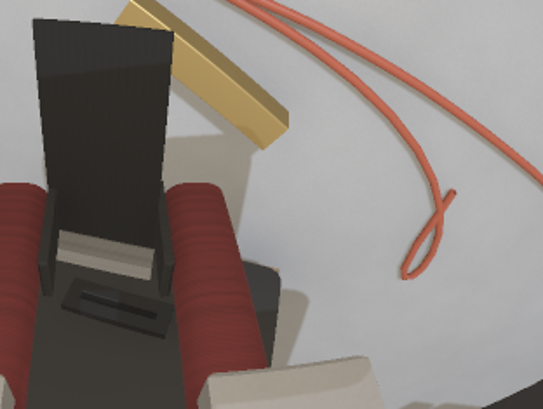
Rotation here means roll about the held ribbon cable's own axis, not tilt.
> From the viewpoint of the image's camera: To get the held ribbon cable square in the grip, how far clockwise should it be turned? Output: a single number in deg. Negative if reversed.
-16
